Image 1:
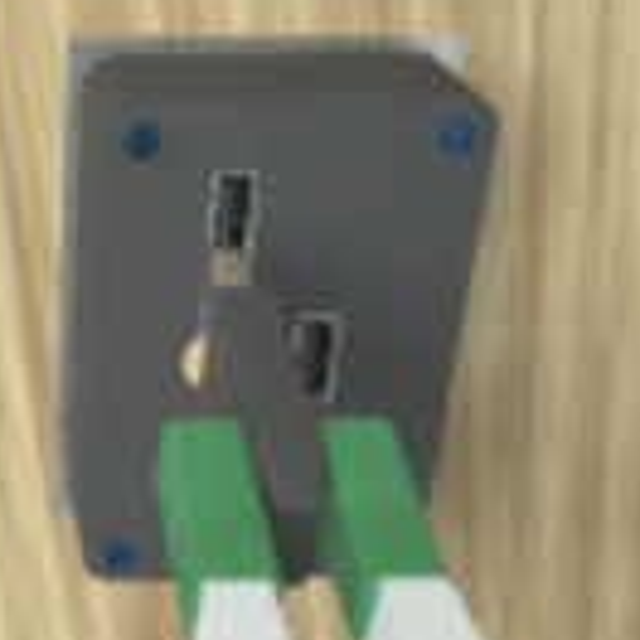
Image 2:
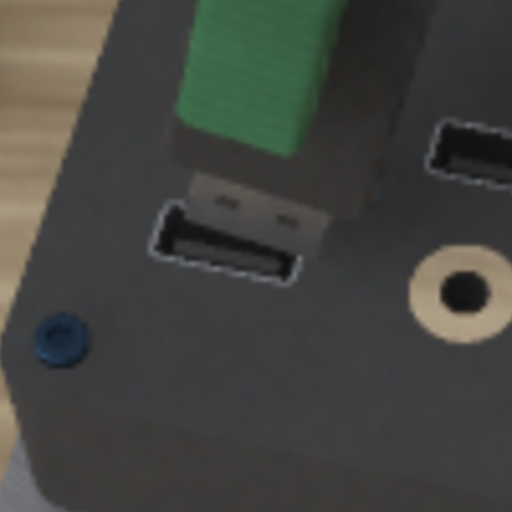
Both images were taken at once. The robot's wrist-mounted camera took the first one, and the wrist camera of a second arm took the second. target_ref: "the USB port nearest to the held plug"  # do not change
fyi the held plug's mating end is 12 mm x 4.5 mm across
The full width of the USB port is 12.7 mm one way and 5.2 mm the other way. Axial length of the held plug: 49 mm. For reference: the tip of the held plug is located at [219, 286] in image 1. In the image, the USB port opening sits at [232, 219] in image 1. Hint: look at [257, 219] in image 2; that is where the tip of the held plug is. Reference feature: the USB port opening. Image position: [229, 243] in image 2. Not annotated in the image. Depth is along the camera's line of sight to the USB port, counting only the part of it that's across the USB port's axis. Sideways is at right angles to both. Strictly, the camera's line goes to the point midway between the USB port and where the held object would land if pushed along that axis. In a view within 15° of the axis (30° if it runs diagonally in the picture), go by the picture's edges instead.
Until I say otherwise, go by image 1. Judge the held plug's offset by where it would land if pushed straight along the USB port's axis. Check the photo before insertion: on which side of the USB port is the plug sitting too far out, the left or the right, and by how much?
The left, 5.5 mm
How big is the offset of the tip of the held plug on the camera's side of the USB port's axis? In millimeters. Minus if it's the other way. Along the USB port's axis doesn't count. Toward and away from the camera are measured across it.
-2.2
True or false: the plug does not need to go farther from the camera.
True
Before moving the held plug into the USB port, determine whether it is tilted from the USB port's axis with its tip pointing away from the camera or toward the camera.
Toward
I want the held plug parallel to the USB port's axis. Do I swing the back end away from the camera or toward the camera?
Toward
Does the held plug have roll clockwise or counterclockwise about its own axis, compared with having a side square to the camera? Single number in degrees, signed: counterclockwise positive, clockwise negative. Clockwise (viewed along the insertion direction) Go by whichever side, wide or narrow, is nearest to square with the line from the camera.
-20
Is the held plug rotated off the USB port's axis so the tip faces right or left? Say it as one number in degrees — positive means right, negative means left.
+6
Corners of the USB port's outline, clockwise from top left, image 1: [217, 175], [255, 174], [246, 262], [209, 262]
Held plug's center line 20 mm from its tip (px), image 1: [245, 380]
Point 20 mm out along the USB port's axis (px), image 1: [263, 276]
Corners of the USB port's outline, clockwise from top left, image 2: [168, 204], [305, 233], [290, 282], [152, 253]
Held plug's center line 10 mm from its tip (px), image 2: [271, 166]
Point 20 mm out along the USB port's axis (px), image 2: [209, 124]
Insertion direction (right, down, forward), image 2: [-0.03, 0.44, 0.90]
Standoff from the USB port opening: 12.1 mm
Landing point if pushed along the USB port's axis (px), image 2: [267, 289]
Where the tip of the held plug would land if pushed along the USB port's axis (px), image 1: [202, 251]
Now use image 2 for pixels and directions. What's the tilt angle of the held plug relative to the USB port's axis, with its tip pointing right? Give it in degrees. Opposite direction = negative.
-10
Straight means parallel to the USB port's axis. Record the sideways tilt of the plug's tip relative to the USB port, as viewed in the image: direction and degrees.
Left, 10°
